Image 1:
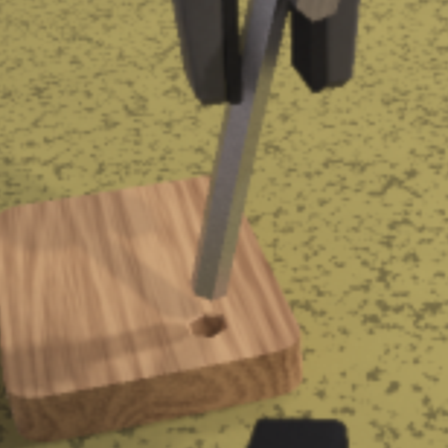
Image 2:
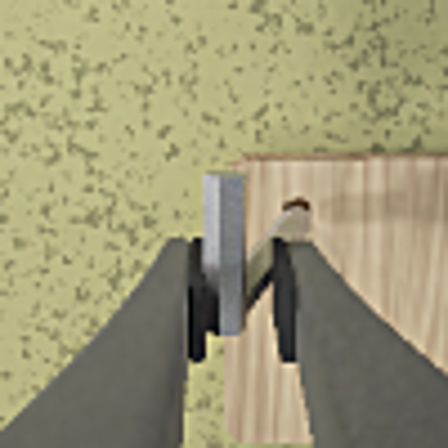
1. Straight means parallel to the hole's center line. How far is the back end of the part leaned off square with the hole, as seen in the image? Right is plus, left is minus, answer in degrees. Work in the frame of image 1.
15°
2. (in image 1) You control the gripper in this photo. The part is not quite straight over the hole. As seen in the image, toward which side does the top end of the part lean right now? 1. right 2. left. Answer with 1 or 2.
1
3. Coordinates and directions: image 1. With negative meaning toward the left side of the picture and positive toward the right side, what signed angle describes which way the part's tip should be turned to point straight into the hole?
+15°
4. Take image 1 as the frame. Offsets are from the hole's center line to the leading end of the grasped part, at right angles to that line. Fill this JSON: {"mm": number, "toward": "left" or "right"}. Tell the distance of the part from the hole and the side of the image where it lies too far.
{"mm": 0.9, "toward": "right"}
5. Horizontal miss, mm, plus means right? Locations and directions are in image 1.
0.9 mm
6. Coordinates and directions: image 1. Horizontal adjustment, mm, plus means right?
-0.9 mm
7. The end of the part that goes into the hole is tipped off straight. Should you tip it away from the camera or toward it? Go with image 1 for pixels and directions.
away
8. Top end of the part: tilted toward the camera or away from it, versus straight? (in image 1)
Away
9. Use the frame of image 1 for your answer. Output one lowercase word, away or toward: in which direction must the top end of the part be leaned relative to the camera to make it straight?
toward
